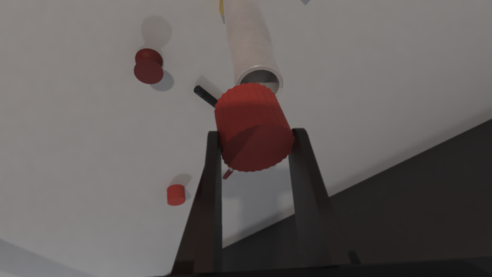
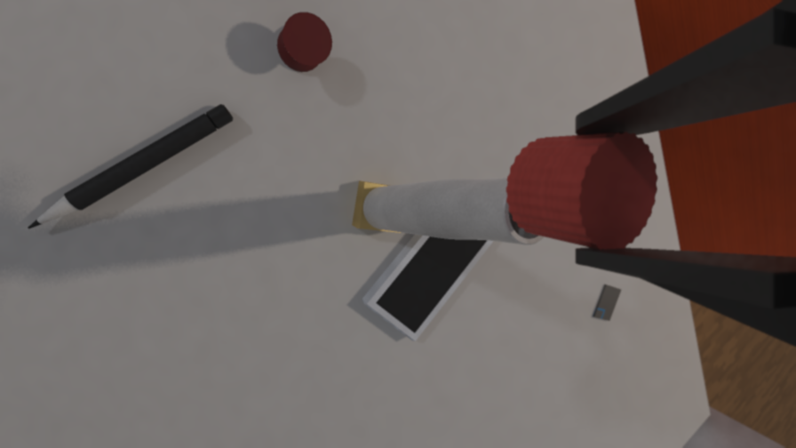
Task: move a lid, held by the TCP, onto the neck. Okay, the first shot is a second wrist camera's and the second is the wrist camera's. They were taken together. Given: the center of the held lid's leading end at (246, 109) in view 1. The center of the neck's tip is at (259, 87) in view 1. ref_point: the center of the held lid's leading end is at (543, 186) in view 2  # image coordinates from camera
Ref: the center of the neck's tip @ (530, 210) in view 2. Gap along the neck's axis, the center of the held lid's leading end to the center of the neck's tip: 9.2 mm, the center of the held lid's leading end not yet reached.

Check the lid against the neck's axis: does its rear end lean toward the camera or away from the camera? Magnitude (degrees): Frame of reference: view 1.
Away, 1°
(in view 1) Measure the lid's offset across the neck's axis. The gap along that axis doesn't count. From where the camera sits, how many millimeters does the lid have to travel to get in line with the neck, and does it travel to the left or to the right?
7.6 mm, to the right
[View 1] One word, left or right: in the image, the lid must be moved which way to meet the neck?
right
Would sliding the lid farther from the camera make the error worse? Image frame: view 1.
Yes
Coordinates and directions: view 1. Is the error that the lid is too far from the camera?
Yes
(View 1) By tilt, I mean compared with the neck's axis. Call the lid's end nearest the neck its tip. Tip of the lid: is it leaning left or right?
Left.
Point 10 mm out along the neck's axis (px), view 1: (262, 101)
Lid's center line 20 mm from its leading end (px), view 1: (256, 143)
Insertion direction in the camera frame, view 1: [-0.10, -0.75, 0.66]
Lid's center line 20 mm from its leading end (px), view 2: (607, 192)
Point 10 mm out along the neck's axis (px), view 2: (556, 210)
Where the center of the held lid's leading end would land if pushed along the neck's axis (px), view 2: (520, 188)
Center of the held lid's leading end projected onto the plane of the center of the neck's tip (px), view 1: (244, 96)
